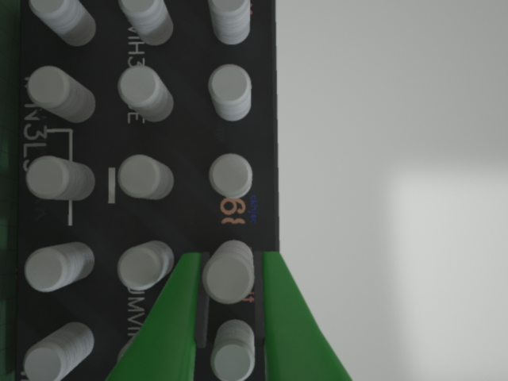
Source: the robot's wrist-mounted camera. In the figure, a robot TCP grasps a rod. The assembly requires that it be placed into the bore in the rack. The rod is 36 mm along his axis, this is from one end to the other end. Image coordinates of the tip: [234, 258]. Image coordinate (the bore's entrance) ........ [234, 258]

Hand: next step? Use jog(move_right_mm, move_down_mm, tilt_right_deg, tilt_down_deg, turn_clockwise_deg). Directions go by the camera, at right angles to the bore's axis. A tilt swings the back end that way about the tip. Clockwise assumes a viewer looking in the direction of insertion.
jog(0.0, 0.0, 0, 0, 0)
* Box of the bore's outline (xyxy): [215, 239, 252, 277]
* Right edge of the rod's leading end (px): [249, 258]
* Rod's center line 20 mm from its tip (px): [231, 268]
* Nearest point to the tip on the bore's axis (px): [234, 258]
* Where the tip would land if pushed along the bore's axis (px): [234, 258]
